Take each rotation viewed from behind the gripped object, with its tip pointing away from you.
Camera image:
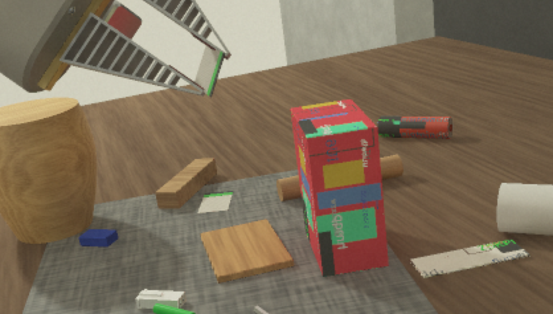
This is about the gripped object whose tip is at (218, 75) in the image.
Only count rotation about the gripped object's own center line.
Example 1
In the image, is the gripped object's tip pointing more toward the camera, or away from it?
Toward

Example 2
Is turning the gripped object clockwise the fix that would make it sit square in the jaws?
No

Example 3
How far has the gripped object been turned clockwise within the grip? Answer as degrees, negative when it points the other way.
+17
